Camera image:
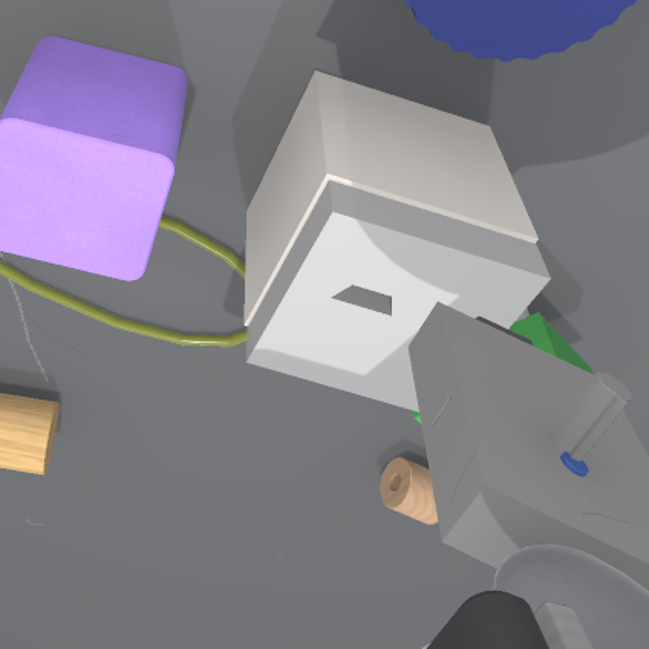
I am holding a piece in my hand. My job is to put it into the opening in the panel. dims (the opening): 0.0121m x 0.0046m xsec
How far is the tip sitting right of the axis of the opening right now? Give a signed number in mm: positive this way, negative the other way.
17.3
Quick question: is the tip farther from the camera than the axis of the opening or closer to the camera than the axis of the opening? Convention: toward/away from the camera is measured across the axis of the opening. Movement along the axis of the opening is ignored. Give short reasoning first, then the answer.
Tip at (496, 338), opening at (366, 298)
Gap along the axis ≈ 30.2 mm
Pushed straight in, it lands at (449, 190)
Its miss has a component of 94.3 px closer to the camera
Scale that way ≈ 4.29 px/mm
Offset = 94.3 / 4.29 = 22.0 mm
Answer: Closer
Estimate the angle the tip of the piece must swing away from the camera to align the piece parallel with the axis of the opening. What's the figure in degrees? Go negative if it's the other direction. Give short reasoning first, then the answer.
If it were straight, the piece would be seen about 51° from end-on
It's seen about 35° from end-on
Its tail end leans 51 - 35 = 16° closer to the camera, so its tip points farther from the camera
Answer: -16
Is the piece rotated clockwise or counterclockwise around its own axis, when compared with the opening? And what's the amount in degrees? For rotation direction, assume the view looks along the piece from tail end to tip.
Clockwise, 4°
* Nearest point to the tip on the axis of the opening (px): (389, 451)
